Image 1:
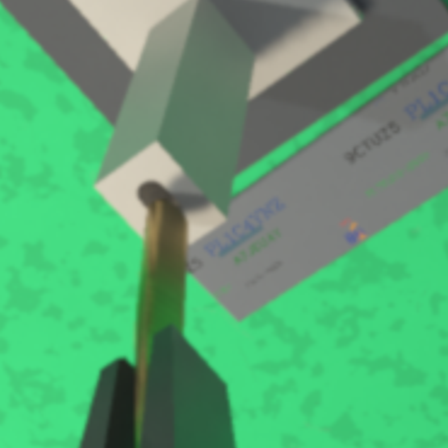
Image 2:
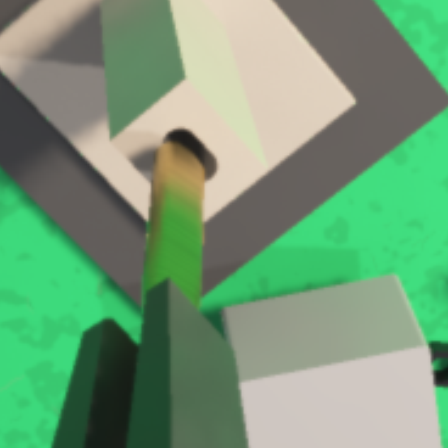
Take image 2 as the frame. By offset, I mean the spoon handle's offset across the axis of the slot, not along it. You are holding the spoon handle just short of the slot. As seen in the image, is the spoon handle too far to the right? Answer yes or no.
No

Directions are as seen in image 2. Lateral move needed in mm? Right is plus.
1 mm

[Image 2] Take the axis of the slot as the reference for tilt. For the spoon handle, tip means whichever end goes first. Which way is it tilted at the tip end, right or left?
right

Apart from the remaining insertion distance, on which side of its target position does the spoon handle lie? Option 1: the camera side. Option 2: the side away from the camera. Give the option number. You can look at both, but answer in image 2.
1

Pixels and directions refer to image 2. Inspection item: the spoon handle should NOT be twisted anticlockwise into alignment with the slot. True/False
True

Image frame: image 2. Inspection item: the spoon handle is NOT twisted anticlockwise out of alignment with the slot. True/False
False

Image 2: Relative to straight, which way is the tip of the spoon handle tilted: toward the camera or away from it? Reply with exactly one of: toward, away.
toward

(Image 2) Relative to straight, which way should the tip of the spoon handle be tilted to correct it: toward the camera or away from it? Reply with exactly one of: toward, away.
away

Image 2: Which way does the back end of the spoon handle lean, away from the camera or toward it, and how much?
Away from the camera, 3 degrees.

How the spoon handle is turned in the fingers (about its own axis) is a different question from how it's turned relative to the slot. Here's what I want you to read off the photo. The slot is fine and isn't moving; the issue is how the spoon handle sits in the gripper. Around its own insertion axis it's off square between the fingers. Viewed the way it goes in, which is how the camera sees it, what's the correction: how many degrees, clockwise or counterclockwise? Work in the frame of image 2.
16 degrees clockwise

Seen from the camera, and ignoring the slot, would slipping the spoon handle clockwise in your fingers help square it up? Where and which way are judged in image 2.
Yes
